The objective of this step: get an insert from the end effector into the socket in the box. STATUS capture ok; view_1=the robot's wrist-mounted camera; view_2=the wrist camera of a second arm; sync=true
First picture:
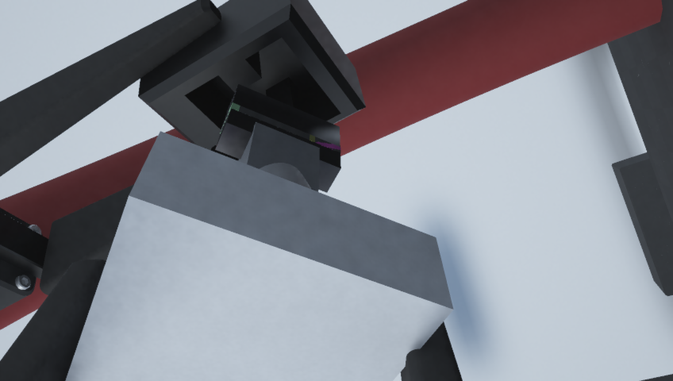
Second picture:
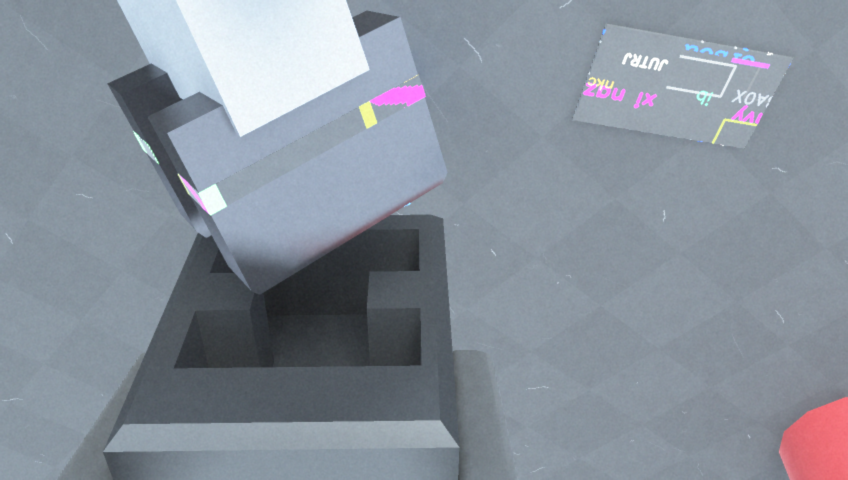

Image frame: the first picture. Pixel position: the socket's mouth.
(265, 104)

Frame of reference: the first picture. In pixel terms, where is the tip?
(269, 145)

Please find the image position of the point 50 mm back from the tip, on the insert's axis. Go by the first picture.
(246, 291)

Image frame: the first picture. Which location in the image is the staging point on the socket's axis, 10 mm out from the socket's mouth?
(268, 130)

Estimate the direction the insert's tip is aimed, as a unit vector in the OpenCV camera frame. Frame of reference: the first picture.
[-0.01, -0.57, 0.82]

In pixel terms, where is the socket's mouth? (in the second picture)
(311, 290)

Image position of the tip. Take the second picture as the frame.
(309, 202)

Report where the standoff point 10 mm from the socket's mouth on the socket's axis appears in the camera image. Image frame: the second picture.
(304, 227)

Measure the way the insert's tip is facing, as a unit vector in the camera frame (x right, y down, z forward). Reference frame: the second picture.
[0.27, 0.79, 0.54]

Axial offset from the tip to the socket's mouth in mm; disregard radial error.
14.1 mm

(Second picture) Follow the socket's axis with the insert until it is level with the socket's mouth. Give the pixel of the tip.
(318, 293)

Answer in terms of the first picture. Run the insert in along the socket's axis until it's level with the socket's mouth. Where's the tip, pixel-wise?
(265, 108)

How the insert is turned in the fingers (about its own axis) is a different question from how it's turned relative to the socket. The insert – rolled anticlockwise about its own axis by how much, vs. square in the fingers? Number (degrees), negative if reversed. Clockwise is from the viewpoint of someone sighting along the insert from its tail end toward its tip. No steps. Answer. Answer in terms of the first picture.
-26.3

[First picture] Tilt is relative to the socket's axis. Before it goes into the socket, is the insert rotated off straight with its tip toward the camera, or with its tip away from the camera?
It's rotated with its tip away from the camera.

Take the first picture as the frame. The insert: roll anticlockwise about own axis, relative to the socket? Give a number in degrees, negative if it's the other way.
+33.5

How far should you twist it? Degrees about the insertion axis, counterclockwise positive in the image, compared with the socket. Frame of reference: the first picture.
-33.5

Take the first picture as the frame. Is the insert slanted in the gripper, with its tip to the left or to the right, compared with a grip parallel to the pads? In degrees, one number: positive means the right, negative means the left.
0.0

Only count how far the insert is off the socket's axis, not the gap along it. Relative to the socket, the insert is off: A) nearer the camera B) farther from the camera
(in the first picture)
B

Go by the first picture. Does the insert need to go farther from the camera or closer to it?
Closer to the camera, by 1.2 mm.

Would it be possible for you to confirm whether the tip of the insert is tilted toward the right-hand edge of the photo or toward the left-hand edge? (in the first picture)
It is tilted toward the right-hand edge.

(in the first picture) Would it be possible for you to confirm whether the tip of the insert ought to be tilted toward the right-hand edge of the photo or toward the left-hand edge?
It ought to be tilted toward the left-hand edge.

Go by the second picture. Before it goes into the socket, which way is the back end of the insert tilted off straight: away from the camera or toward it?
The back end is tilted 3.1° away from the camera.
